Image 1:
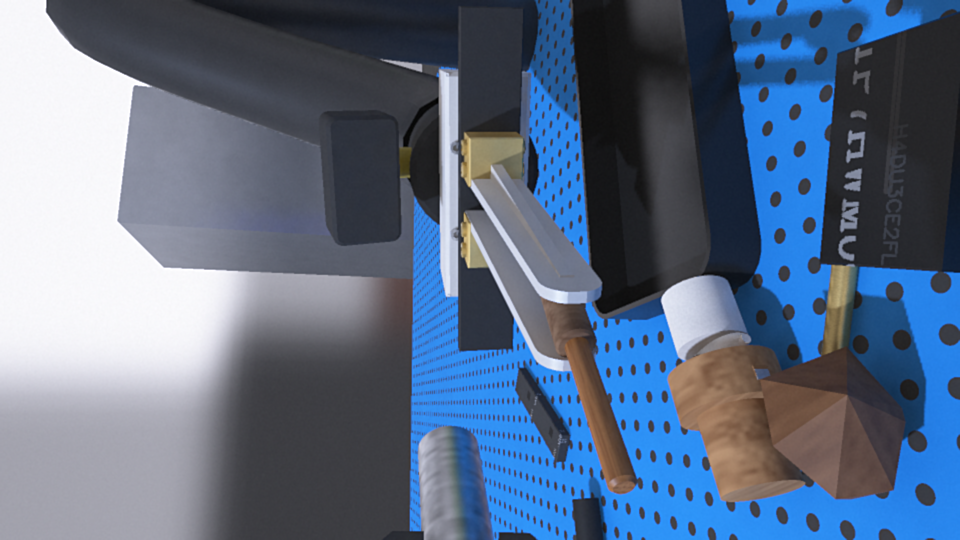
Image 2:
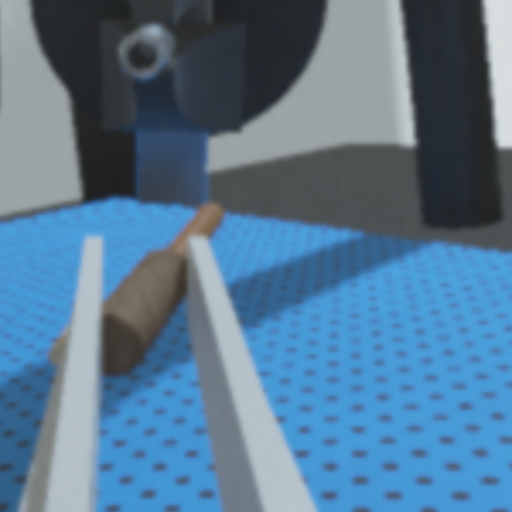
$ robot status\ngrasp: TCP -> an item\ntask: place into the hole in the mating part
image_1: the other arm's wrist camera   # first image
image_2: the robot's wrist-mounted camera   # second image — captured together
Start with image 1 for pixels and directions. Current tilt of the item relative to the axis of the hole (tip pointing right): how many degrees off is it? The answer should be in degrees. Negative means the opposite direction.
-3
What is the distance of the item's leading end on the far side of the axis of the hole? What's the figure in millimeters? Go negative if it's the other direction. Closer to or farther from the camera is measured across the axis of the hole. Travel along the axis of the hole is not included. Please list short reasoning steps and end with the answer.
Tip at (623, 487), hole at (448, 447)
Gap along the axis ≈ 2.5 mm
Pushed straight in, it lands at (629, 500)
Its miss has a component of 99.0 px away from the camera
Scale that way ≈ 4.9 px/mm
Offset = 99.0 / 4.9 = 20.2 mm
Answer: 20.2
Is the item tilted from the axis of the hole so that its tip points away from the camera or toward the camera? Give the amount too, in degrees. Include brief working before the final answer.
Tip at (623, 487)
30 mm back along its center line: (579, 352)
If it were straight, that would be at (575, 373)
The difference has a component of 20.5 px toward the camera
At about 4.02 px/mm, that's 20.5 / 4.02 = 5.1 mm
Its tail end leans asin(5.1 / 30) = 10° that way, so its tip points away from the camera
Answer: away, 10 degrees
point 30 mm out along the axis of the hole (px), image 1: (436, 330)
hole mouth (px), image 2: (142, 56)
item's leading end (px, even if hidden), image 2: (211, 215)
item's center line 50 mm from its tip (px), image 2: (129, 320)
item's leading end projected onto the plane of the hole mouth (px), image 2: (212, 211)
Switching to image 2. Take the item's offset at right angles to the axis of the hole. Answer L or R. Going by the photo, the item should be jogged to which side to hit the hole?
L
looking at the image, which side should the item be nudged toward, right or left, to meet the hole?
left
